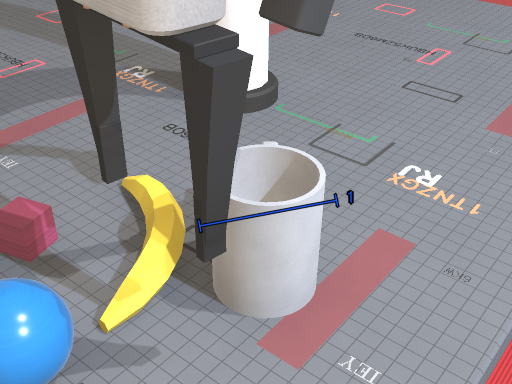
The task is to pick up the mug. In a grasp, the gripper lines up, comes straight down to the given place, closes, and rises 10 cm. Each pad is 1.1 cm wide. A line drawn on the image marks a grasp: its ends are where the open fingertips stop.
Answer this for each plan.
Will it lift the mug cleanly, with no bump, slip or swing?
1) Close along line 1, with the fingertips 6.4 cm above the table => Yes.
